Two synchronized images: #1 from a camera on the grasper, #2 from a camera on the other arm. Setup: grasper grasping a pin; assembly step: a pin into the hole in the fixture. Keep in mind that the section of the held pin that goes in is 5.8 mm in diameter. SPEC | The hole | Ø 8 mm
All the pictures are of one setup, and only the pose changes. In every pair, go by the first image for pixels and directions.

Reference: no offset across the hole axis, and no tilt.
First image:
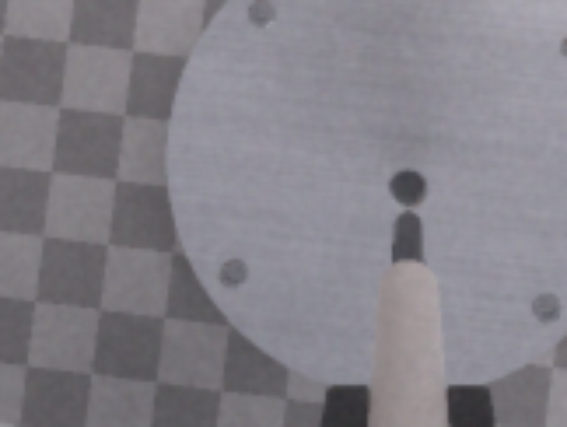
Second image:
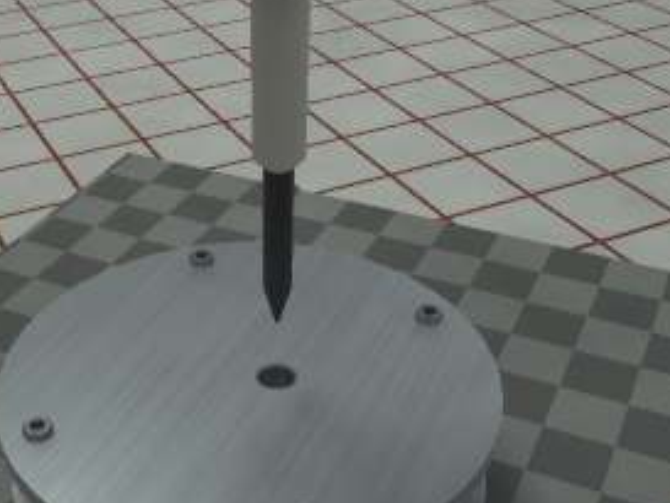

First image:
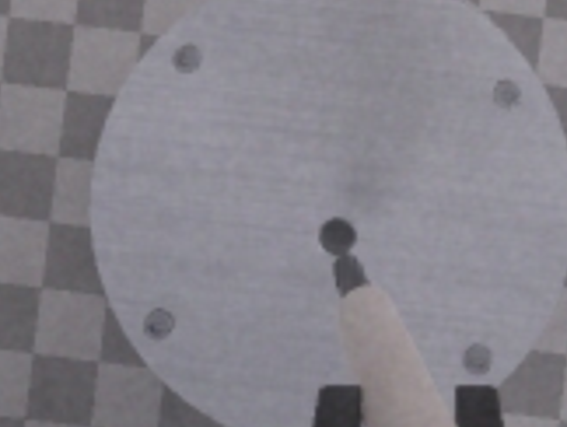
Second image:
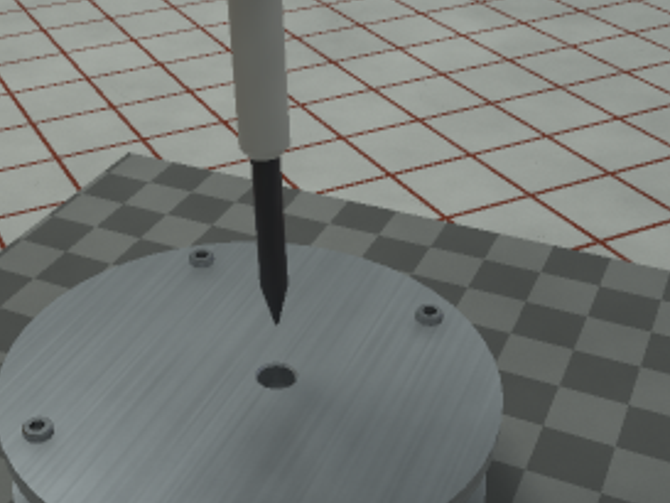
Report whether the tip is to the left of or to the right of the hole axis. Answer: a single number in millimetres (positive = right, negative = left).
+1.9

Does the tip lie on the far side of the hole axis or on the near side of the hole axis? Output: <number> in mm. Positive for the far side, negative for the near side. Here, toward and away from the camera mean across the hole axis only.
-1.1

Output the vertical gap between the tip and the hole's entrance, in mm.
12.0 mm

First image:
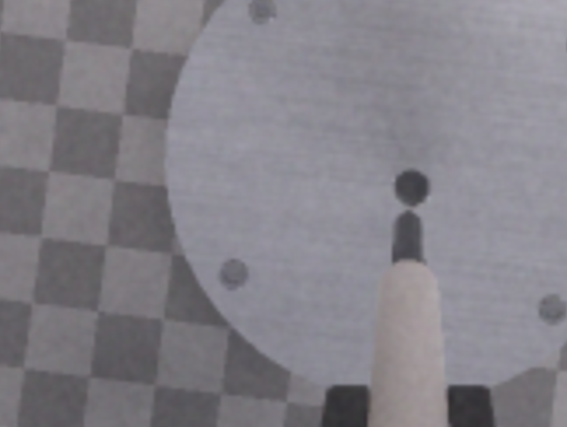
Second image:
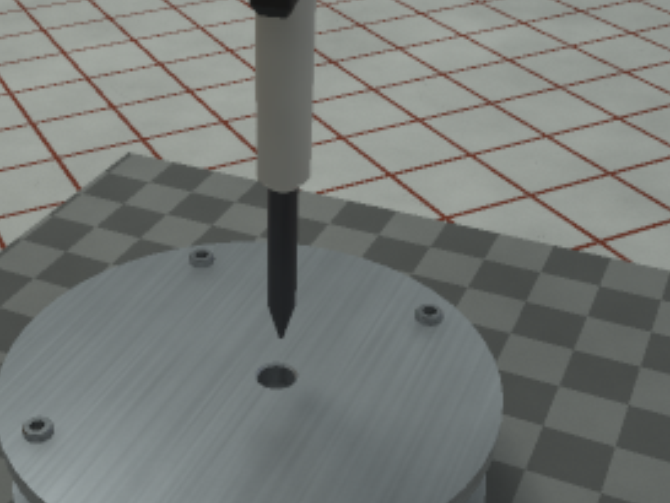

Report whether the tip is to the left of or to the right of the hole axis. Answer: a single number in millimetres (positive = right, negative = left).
-0.7

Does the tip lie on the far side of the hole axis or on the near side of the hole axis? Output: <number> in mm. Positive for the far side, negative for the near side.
+1.1

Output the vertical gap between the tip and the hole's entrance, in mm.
10.8 mm

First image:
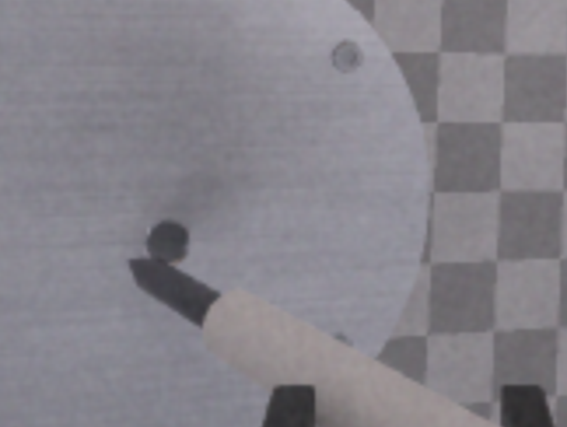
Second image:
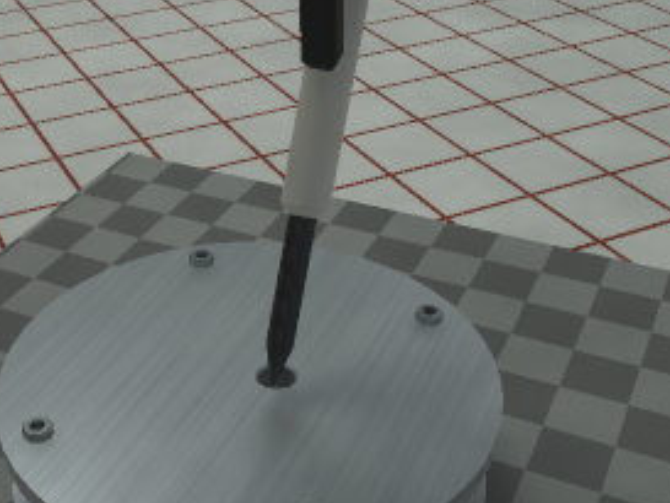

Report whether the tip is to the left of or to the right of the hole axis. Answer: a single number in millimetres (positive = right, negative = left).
-6.3

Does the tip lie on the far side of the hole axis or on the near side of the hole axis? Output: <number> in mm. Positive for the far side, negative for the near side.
+2.9

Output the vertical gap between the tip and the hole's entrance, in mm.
2.9 mm

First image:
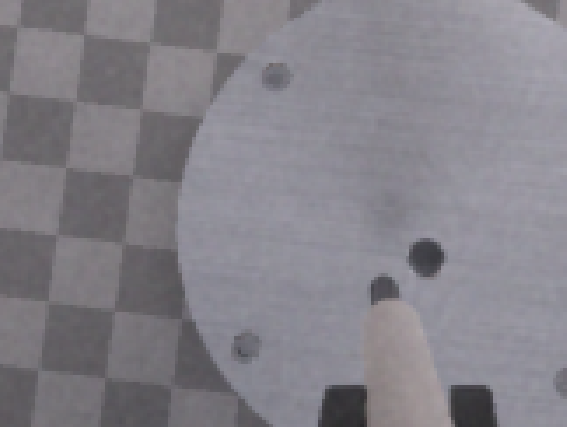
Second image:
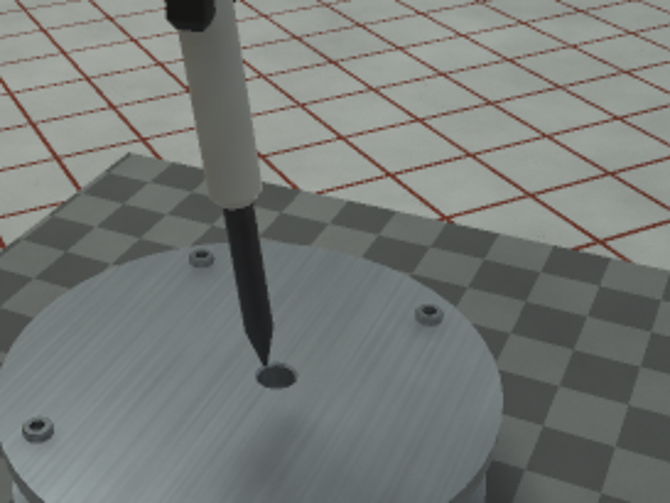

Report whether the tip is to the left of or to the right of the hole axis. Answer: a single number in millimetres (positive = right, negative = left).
-9.4

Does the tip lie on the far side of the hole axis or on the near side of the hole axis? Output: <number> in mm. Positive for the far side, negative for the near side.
+0.7

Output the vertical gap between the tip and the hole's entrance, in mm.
9.8 mm
